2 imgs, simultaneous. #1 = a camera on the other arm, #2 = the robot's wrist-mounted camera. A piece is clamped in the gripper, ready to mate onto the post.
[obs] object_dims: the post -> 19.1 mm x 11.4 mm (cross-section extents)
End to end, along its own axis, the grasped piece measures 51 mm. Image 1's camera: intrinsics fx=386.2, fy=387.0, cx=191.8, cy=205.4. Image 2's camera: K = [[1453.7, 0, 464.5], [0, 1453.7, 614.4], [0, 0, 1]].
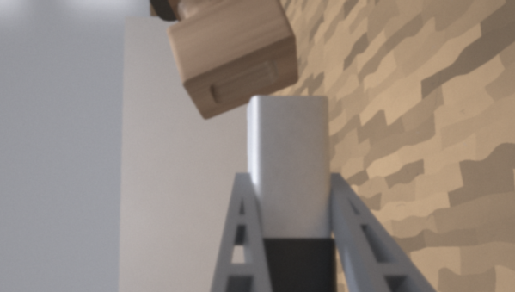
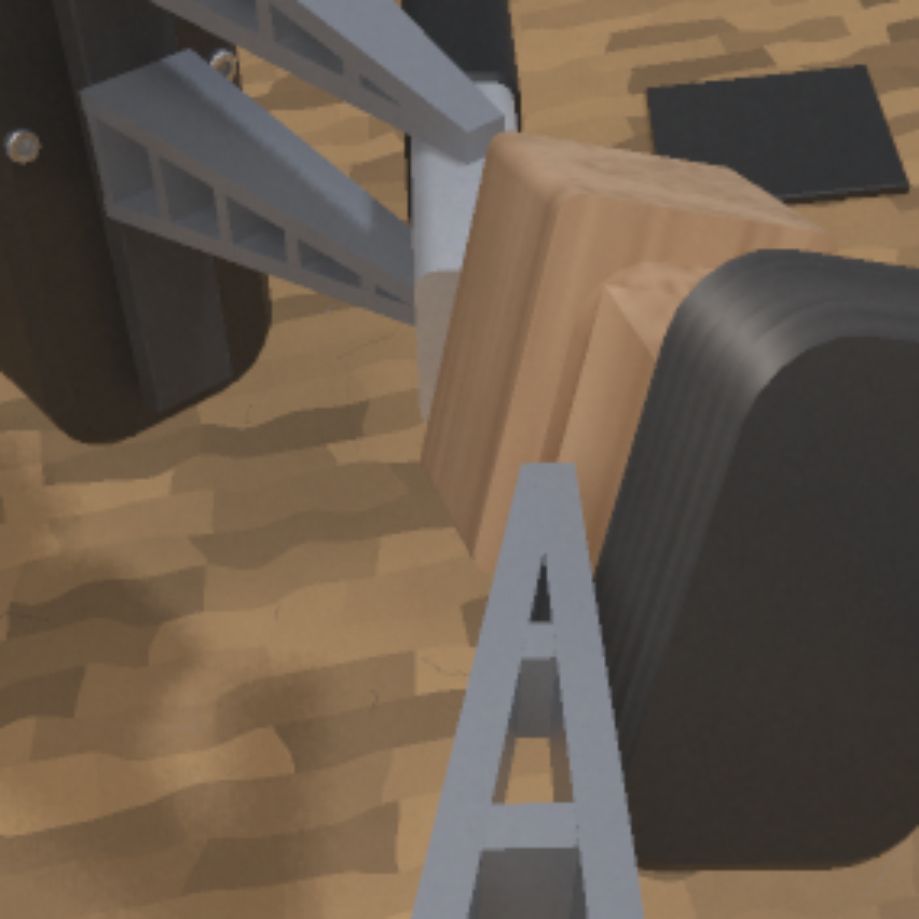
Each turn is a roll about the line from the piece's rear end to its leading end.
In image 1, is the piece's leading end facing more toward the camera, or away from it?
toward

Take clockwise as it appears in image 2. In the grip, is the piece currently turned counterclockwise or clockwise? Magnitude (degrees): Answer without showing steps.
12.5° clockwise

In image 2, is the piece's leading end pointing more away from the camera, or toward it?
away
